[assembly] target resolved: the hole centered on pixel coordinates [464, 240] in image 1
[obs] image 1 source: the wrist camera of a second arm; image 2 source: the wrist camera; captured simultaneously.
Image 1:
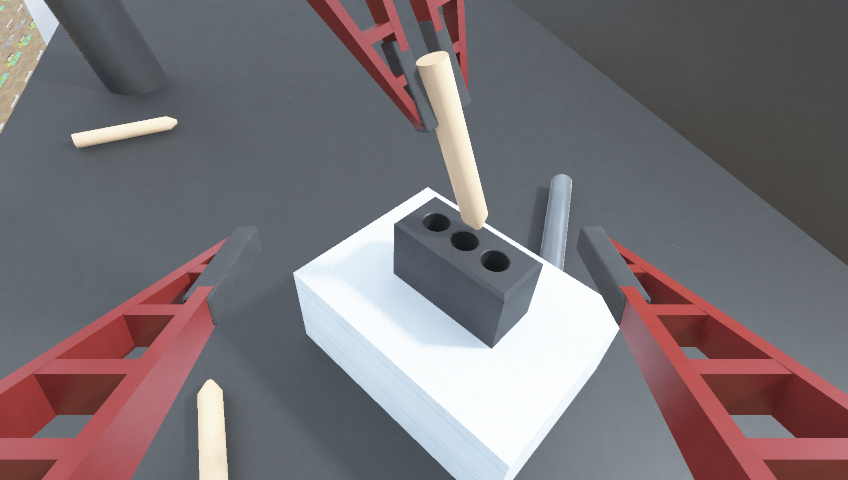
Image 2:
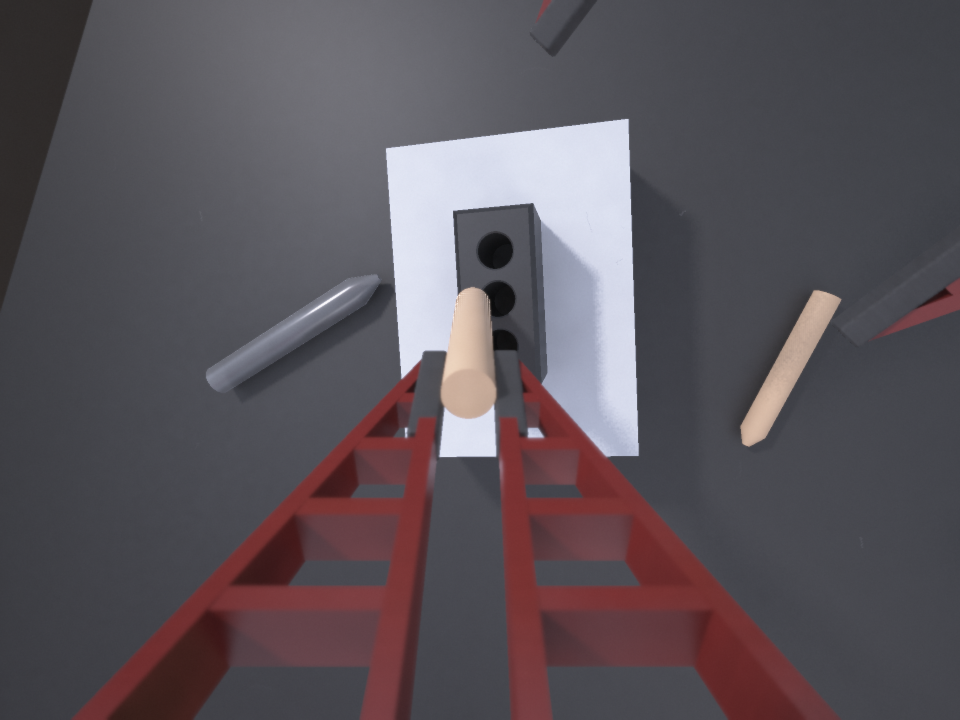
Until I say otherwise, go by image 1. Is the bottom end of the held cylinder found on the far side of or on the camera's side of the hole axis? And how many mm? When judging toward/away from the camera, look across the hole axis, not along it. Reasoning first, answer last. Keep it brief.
Tip at [478, 227], hole at [464, 240]
Gap along the axis ≈ 2.7 mm
Pushed straight in, it lands at [477, 231]
Its miss has a component of 10.3 px away from the camera
Scale that way ≈ 1.54 px/mm
Offset = 10.3 / 1.54 = 6.7 mm
So: Far side, 6.7 mm
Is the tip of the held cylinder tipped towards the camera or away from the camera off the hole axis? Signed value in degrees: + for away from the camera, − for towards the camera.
-1
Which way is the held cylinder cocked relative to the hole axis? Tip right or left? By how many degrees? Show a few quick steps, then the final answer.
Tip at [478, 227]
50 mm back along its center line: [451, 129]
If it were straight, that would be at [495, 130]
The difference has a component of 43.5 px left
At about 2.64 px/mm, that's 43.5 / 2.64 = 16.5 mm
Its tail end leans asin(16.5 / 50) = 19° that way, so its tip points right
So: Right, 19°
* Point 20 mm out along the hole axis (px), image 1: [470, 206]
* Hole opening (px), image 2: [497, 299]
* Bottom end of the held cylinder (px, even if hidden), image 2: [473, 299]
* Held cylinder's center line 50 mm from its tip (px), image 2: [470, 348]
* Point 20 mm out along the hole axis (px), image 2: [487, 297]
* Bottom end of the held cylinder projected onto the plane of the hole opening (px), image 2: [474, 299]
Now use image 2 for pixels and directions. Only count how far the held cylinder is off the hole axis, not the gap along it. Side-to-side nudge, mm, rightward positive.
8.2 mm
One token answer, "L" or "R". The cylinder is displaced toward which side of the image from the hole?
L
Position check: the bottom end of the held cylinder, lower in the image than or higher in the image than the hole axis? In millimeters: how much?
0.0 mm
